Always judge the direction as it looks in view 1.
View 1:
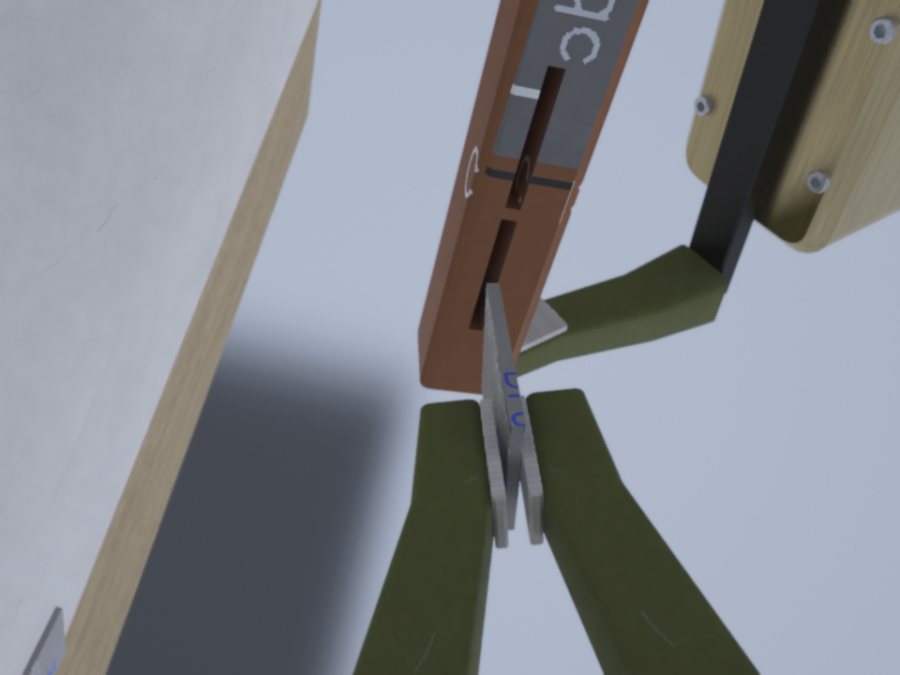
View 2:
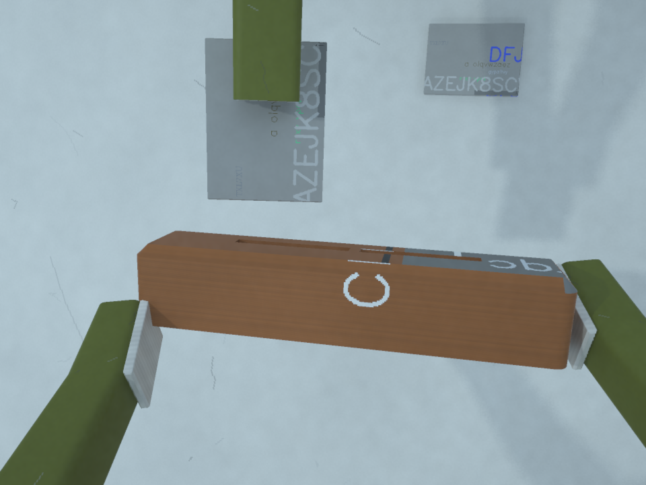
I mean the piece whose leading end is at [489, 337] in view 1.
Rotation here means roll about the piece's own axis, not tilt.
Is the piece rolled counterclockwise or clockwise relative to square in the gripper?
Clockwise
